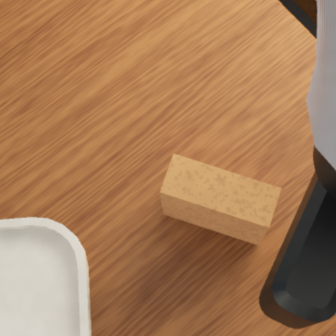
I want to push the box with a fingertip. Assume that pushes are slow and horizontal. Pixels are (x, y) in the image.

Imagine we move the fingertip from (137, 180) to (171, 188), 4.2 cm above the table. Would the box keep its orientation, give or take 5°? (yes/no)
yes
